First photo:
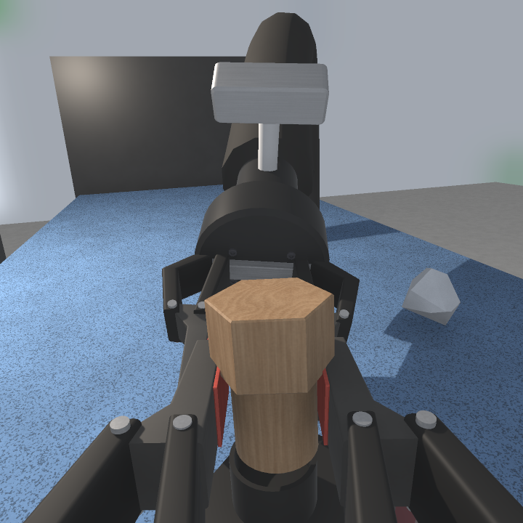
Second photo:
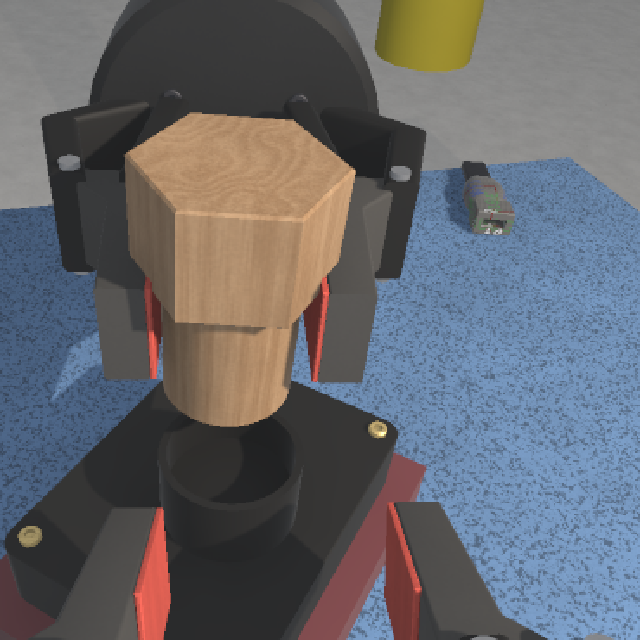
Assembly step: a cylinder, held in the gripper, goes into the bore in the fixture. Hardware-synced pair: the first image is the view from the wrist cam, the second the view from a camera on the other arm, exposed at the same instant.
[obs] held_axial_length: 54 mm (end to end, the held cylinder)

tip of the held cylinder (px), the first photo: (277, 446)
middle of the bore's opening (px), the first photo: (272, 454)
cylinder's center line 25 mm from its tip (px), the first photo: (273, 381)
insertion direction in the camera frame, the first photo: [0.04, 0.95, 0.31]
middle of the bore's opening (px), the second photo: (231, 451)
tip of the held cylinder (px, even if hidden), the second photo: (226, 384)
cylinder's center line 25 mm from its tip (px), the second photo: (232, 296)
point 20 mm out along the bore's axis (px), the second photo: (234, 386)
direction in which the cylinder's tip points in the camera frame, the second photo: [-0.08, 0.72, 0.69]
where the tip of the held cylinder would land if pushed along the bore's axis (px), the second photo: (224, 422)
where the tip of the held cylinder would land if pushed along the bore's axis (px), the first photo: (278, 473)
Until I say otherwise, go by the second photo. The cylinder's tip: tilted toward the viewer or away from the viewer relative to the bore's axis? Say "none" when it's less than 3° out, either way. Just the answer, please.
none
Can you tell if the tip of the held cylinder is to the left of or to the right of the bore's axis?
left
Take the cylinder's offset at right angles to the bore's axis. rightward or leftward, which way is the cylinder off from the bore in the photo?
leftward
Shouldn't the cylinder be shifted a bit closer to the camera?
Yes
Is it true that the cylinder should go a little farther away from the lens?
No
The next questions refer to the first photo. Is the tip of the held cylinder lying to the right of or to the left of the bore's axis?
right
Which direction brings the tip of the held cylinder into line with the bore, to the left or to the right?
left
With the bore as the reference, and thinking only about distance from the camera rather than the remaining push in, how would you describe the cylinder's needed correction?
Further from the camera
